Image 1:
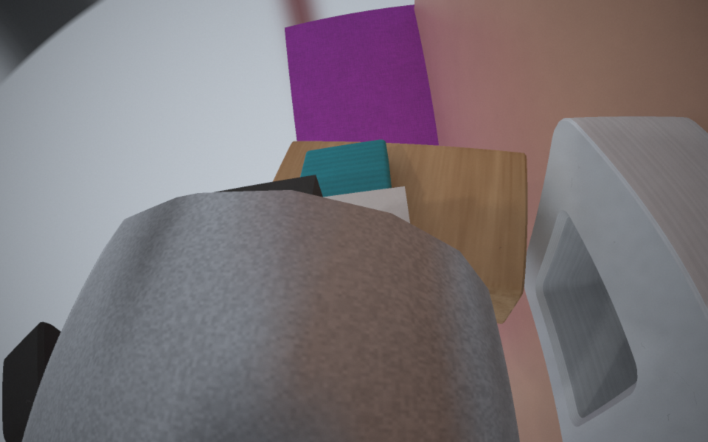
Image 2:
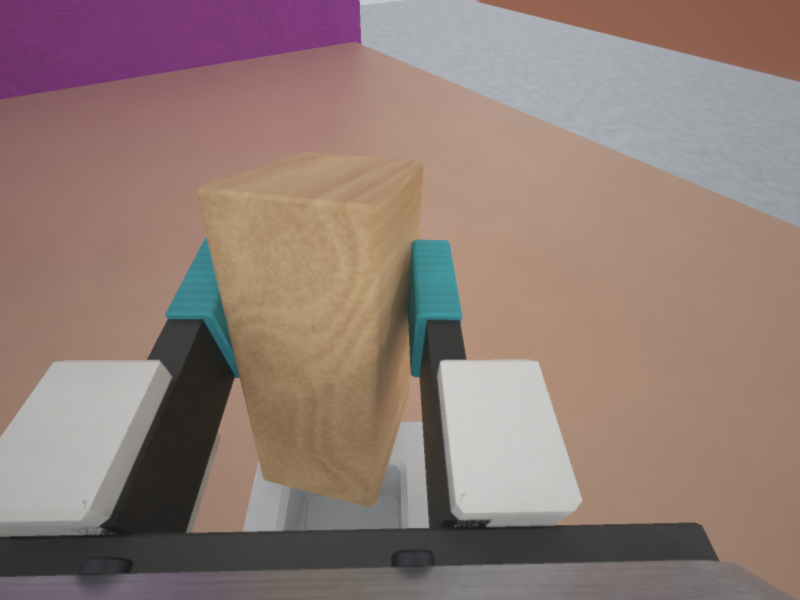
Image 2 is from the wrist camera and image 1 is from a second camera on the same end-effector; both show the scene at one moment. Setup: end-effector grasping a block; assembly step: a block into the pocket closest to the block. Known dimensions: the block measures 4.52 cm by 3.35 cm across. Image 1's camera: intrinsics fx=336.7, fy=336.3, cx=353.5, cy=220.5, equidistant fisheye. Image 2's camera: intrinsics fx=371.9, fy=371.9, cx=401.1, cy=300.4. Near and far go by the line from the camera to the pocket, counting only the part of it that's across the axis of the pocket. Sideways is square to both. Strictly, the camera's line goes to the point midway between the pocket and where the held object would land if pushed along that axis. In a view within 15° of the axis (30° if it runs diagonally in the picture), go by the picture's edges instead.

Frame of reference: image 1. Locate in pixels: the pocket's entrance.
(574, 322)

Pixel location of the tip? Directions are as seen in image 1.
(518, 241)

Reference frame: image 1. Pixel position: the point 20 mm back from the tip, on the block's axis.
(455, 234)

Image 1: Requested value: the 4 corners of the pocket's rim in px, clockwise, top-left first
(562, 212), (635, 380), (573, 422), (536, 288)

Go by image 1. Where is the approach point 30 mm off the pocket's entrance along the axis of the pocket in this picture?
(465, 342)

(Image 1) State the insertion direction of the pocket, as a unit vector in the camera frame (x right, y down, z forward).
[0.98, -0.12, -0.15]

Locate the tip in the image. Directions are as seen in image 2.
(344, 430)

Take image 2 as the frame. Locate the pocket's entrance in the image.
(340, 547)

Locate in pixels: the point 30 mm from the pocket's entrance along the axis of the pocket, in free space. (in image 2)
(329, 522)

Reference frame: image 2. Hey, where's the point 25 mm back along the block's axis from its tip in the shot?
(341, 370)

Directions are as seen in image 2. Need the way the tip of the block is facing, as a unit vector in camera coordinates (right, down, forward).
[-0.04, 0.87, 0.50]

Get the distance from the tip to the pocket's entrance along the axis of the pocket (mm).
8

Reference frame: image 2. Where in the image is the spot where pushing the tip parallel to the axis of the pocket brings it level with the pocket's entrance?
(346, 439)

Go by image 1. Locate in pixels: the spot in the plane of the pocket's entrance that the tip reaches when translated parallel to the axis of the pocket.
(540, 238)

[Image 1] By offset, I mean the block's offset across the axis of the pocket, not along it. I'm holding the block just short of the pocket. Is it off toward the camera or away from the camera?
It's off away from the camera.

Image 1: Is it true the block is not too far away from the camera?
No

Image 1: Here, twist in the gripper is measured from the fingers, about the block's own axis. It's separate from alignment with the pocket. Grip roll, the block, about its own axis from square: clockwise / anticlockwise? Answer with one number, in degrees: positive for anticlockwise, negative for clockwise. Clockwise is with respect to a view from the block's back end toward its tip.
-15

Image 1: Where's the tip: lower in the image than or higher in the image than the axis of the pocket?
higher

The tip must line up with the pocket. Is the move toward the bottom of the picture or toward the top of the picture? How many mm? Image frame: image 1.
25 mm down

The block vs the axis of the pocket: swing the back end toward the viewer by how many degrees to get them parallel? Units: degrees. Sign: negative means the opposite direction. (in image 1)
9

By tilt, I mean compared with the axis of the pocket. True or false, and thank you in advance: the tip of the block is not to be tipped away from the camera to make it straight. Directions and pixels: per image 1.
False

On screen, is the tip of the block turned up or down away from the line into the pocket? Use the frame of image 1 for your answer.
down

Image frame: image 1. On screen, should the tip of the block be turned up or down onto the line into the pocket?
up

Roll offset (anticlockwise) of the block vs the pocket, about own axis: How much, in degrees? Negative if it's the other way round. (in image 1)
-15

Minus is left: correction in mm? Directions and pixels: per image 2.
-10 mm

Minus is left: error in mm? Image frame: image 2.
10 mm

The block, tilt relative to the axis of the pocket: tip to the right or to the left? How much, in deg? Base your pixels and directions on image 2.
7° left

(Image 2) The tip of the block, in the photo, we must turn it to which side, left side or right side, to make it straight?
right
